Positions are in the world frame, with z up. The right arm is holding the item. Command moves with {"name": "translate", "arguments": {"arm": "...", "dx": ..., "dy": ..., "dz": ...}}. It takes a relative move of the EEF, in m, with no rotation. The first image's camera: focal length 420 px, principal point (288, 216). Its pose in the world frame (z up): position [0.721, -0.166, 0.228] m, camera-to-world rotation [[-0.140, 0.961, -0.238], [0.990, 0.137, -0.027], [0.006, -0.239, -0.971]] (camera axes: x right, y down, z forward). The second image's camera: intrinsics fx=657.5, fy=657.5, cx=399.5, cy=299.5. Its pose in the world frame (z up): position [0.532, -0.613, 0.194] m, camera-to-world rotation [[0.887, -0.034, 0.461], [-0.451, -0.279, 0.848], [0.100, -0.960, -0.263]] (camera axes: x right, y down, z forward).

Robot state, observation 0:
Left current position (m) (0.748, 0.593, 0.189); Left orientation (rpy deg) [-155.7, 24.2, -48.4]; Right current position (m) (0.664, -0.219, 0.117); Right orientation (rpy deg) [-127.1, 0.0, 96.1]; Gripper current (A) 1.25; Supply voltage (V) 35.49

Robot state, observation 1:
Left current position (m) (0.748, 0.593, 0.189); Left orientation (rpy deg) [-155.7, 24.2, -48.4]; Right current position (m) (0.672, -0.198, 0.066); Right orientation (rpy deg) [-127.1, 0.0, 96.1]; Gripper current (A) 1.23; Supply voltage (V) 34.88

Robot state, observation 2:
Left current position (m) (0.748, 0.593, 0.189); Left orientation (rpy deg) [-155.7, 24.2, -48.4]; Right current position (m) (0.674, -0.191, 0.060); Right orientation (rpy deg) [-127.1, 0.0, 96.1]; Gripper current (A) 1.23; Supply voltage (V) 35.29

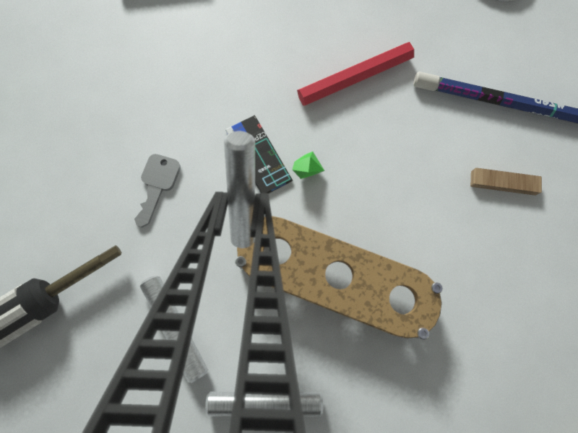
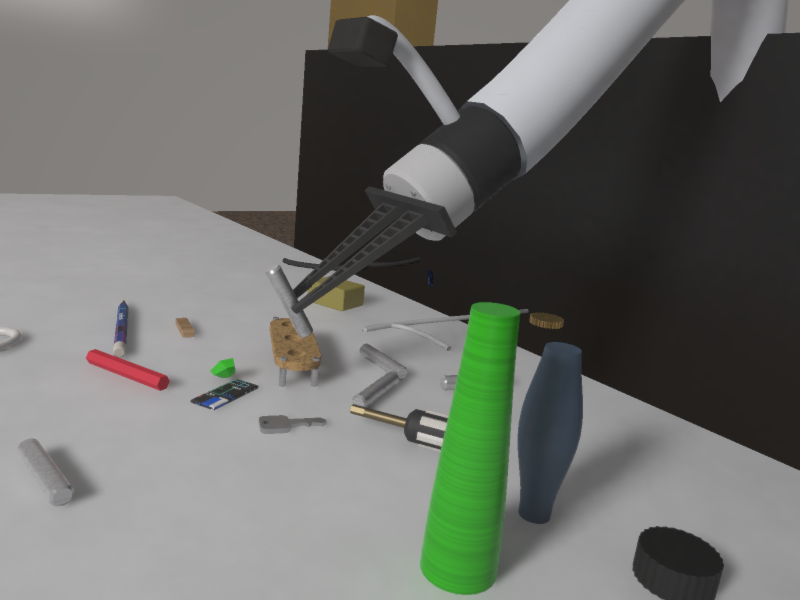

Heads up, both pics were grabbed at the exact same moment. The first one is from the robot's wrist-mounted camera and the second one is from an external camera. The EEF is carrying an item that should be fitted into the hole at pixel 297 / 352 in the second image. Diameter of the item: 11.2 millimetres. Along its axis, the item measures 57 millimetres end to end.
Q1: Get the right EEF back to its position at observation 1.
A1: {"name": "translate", "arguments": {"arm": "right", "dx": -0.002, "dy": -0.007, "dz": 0.006}}
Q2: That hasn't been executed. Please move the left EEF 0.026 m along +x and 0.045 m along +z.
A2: {"name": "translate", "arguments": {"arm": "left", "dx": 0.026, "dy": 0.000, "dz": 0.045}}
